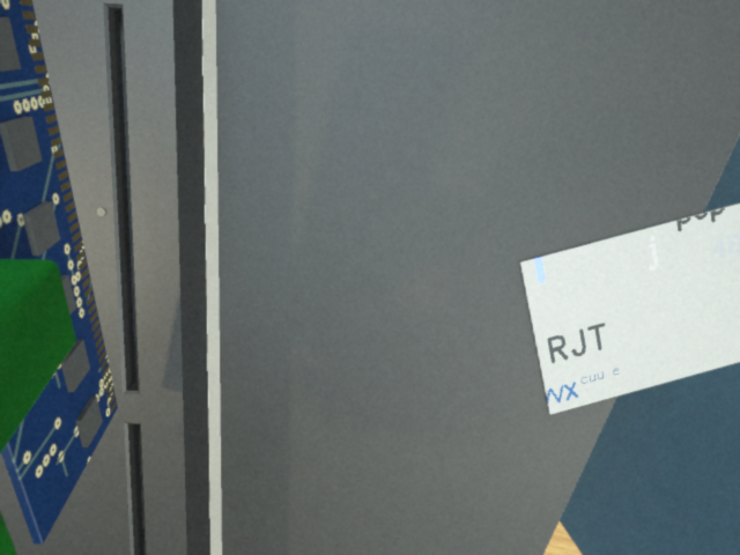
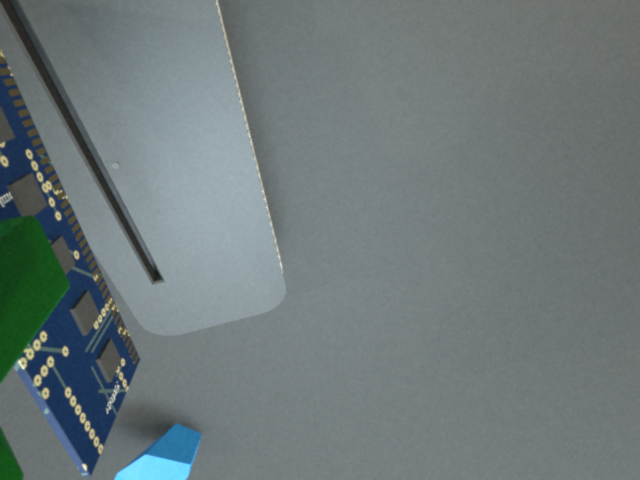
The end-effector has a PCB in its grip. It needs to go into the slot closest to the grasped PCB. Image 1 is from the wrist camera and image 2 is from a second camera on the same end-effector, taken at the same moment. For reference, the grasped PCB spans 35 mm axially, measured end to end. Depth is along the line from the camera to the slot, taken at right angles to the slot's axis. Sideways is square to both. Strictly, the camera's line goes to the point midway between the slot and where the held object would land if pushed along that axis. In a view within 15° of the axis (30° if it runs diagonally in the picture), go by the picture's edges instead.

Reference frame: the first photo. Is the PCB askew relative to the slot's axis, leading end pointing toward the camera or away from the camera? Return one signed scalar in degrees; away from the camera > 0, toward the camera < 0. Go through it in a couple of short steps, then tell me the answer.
Leading end at [76, 228]
10 mm back along its center line: [51, 247]
If it were straight, that would be at [43, 232]
The difference has a component of 3.4 px toward the camera
At about 5.51 px/mm, that's 3.4 / 5.51 = 0.6 mm
Its rear end leans asin(0.6 / 10) = 3° that way, so its leading end points away from the camera
Answer: 3
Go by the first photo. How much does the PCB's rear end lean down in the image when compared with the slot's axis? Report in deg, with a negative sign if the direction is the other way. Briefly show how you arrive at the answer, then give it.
Leading end at [76, 228]
10 mm back along its center line: [51, 247]
If it were straight, that would be at [43, 232]
The difference has a component of 15.7 px down in the image
At about 5.72 px/mm, that's 15.7 / 5.72 = 2.7 mm
Its rear end leans asin(2.7 / 10) = 16° that way, so its leading end points up in the image
Answer: 16
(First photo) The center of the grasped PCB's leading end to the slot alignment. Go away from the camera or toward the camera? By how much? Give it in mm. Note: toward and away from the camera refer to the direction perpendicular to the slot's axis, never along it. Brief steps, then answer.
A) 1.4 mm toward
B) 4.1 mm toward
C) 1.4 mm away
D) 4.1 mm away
The first photo: leading end at [76, 228], slot at [122, 212]
The second photo: leading end at [71, 212], slot at [97, 169]
Let g be the gap along the axis, d the offset away from the first photo's camera, and s the offset downward in the first photo
s ≈ 2.0 mm
In the first photo it looks 8.6 mm out along the axis: 0.45 g + 0.89 d - 0.01 s = 8.6
In the second photo it looks 11.4 mm out along the axis: 0.53 g - 0.62 d - 0.58 s = 11.4
Solving: g = 22.0 mm, d = -1.4 mm
Answer: C
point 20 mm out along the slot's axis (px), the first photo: [72, 218]
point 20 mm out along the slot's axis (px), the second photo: [83, 211]
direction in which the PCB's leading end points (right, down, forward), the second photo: [-0.09, -0.44, 0.90]
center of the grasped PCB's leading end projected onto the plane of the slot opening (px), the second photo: [87, 165]
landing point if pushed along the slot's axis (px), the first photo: [130, 220]
